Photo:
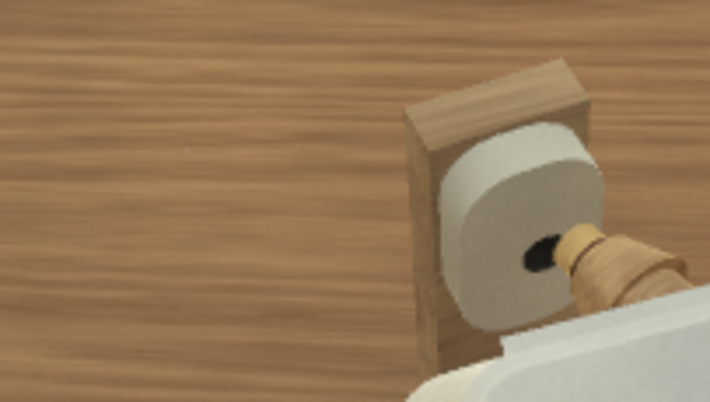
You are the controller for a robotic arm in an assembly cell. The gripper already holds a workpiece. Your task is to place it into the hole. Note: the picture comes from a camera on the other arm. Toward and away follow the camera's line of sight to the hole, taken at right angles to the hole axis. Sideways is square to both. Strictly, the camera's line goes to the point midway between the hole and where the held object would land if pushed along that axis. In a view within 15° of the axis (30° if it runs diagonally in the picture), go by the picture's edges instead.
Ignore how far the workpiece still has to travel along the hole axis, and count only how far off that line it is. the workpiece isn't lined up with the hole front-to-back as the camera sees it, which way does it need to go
back, away from the camera
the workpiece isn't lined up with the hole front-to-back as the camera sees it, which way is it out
forward, toward the camera
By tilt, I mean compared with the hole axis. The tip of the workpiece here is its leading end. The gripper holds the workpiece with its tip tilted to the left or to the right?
The tip is tilted to the left.
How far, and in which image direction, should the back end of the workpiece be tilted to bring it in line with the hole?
14° to the left
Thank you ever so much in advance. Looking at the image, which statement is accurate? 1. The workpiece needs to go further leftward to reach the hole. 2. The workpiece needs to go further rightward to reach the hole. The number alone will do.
1
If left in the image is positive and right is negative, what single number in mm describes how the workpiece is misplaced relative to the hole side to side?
-4.6 mm
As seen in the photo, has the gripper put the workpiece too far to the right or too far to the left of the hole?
It has put it too far to the right.
